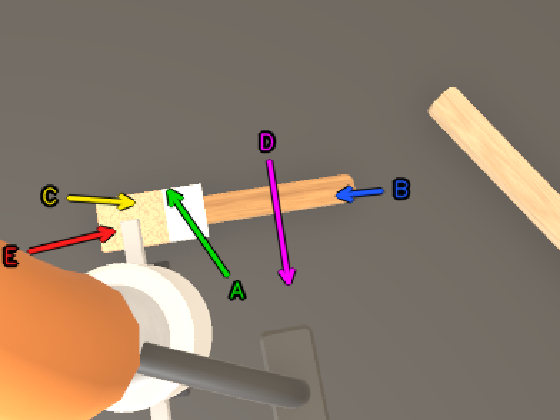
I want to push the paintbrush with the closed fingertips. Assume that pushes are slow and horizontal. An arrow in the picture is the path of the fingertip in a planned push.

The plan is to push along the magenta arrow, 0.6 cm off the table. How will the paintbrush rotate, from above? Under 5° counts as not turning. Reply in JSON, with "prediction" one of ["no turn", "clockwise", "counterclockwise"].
{"prediction": "clockwise"}
